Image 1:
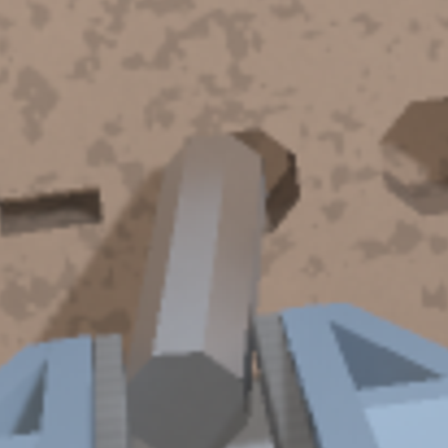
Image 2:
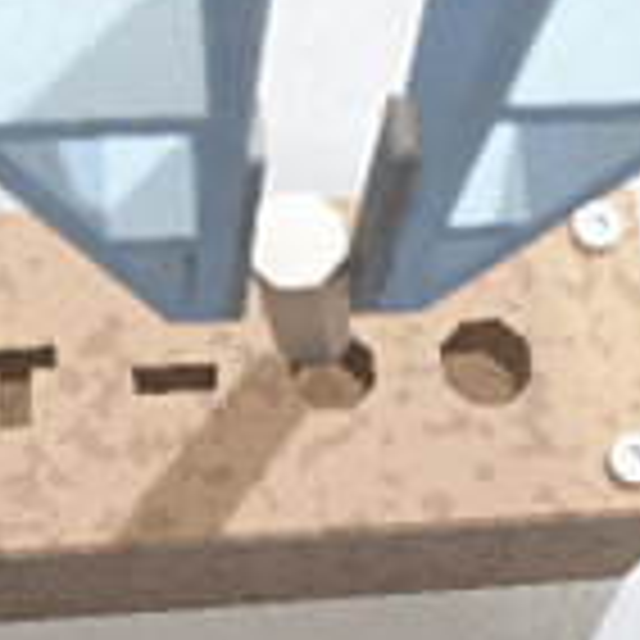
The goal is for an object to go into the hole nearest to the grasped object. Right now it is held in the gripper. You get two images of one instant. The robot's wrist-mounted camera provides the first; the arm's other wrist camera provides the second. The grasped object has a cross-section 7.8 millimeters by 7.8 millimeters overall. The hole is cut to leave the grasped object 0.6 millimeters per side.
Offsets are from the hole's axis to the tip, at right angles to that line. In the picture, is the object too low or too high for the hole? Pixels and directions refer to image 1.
It's too high in the picture.

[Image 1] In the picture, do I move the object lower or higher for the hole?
Move it lower in the picture.

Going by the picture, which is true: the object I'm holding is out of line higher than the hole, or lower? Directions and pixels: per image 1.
higher

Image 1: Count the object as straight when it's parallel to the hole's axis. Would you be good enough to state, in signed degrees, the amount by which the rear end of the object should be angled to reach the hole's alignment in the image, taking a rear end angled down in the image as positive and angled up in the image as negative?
-10°

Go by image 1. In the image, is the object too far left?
Yes

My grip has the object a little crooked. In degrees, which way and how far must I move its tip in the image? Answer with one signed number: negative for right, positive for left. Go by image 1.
6°

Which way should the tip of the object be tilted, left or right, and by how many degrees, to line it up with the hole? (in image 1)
Left, 6 degrees

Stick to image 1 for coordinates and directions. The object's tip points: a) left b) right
b
